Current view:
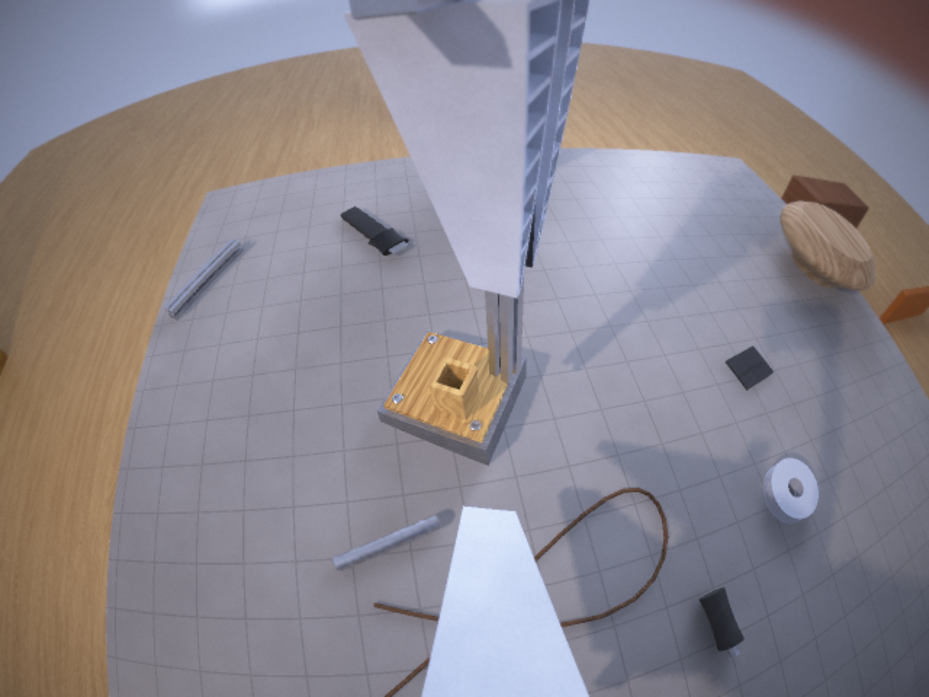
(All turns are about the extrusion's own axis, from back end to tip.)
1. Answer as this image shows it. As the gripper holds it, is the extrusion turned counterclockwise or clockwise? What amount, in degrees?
15.7 degrees clockwise
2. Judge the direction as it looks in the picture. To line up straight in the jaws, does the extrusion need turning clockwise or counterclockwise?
Counterclockwise
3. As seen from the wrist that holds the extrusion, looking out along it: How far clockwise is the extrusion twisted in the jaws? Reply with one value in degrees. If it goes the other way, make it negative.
15.7
